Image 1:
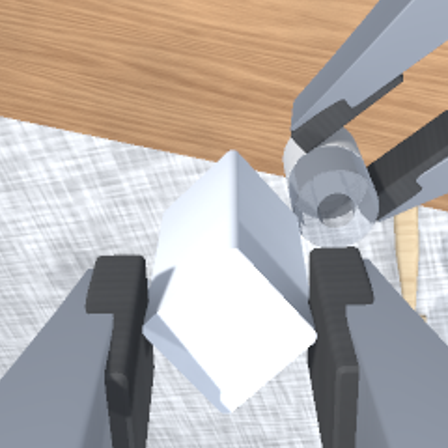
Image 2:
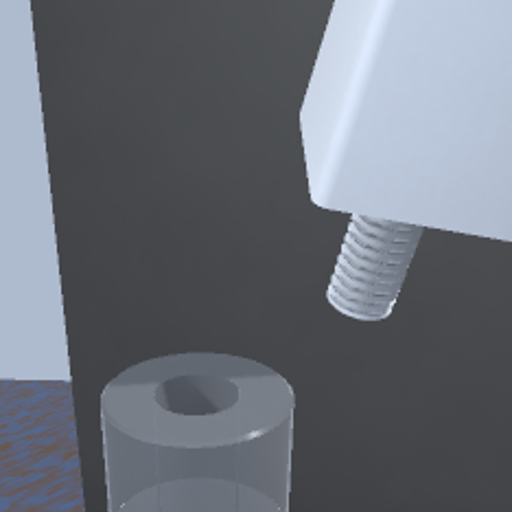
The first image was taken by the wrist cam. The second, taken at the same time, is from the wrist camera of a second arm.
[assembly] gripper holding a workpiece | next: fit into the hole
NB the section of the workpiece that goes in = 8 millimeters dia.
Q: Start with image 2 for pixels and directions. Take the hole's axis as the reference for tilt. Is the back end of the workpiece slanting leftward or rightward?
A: It slants rightward.
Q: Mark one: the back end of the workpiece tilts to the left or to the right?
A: right
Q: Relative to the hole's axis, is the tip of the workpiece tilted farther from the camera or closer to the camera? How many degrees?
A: 8 degrees farther
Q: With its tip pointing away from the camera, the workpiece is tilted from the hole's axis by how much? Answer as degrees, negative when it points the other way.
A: 8
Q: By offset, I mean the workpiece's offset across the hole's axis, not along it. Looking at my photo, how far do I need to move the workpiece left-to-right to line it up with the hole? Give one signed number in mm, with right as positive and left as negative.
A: -17 mm
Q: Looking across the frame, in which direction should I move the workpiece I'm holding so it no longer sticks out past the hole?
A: To the left.
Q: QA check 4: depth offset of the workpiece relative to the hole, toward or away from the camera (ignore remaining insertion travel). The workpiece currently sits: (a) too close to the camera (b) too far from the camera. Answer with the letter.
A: b
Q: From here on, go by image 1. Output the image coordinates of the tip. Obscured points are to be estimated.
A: [230, 206]
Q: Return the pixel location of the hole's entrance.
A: [336, 210]
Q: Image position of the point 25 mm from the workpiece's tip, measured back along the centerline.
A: [230, 226]
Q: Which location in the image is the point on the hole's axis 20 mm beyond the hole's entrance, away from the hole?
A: [347, 249]
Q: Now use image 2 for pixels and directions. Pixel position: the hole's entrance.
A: [196, 394]
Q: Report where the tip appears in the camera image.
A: [358, 302]
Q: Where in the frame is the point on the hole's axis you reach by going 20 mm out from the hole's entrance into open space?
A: [193, 198]
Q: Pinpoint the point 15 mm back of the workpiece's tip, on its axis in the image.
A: [403, 177]
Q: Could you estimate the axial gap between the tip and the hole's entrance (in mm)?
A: 2
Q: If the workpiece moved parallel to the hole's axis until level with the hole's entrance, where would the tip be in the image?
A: [357, 321]
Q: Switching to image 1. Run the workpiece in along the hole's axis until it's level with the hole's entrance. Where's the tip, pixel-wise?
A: [230, 202]
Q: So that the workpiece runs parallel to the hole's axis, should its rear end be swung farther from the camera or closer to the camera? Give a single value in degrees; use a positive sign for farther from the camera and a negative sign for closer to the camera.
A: 15
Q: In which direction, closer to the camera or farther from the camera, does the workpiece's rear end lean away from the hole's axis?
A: closer
